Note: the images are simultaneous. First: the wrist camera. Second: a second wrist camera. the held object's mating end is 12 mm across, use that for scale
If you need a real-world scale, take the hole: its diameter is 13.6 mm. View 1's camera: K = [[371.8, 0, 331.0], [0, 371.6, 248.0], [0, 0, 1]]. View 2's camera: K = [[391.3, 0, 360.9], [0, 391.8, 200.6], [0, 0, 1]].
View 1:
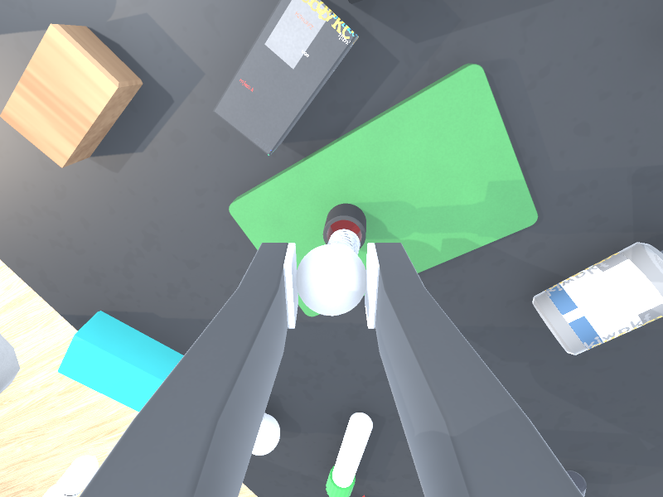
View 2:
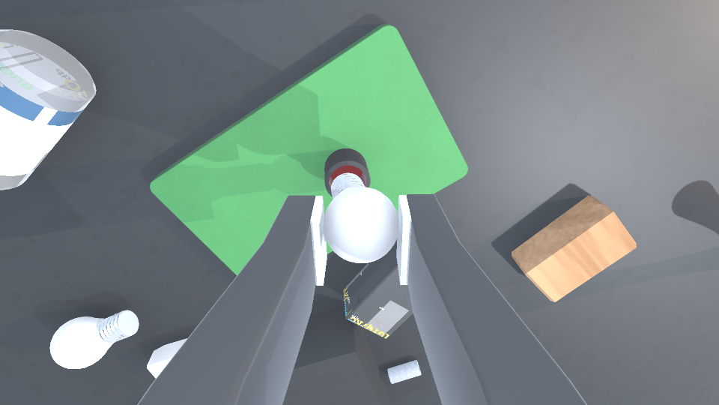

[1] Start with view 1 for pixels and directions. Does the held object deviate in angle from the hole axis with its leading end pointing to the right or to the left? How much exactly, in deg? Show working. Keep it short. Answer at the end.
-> Leading end at [345, 242]
30 mm back along its center line: [328, 286]
If it were straight, that would be at [339, 287]
The difference has a component of 10.2 px to the left
At about 3.26 px/mm, that's 10.2 / 3.26 = 3.1 mm
Its back end leans asin(3.1 / 30) = 6° that way, so its leading end points to the right
Answer: Right, 6°
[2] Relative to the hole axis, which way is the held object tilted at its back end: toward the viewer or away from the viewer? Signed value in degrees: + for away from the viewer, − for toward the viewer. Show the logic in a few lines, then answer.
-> Leading end at [345, 242]
30 mm back along its center line: [328, 286]
If it were straight, that would be at [339, 287]
The difference has a component of 1.1 px away from the viewer
At about 2.69 px/mm, that's 1.1 / 2.69 = 0.4 mm
Its back end leans asin(0.4 / 30) = 1° that way, so its leading end points toward the viewer
Answer: 1
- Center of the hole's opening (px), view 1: [344, 235]
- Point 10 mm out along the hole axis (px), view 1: [342, 248]
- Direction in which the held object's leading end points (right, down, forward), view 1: [0.20, -0.47, 0.86]
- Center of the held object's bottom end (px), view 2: [346, 187]
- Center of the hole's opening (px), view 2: [347, 182]
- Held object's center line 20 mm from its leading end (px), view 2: [357, 215]
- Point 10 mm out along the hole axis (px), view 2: [349, 194]
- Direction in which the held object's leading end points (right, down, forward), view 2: [-0.20, -0.46, 0.87]
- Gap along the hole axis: 4.9 mm
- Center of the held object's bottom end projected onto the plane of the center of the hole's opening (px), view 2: [346, 181]
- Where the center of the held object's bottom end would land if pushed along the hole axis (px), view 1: [345, 236]
